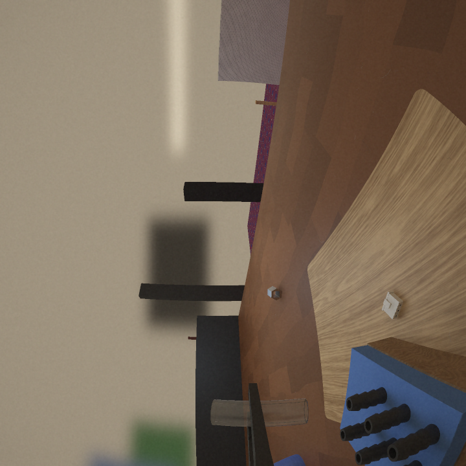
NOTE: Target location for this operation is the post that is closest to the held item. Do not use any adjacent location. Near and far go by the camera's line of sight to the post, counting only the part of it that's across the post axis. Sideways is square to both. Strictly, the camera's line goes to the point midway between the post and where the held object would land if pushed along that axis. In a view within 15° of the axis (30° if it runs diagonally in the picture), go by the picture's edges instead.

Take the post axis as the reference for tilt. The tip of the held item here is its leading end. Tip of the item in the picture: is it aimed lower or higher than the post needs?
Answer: lower

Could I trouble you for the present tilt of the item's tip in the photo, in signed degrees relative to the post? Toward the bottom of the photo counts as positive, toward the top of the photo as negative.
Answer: +2°

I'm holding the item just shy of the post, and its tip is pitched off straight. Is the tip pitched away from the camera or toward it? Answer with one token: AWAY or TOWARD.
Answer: TOWARD
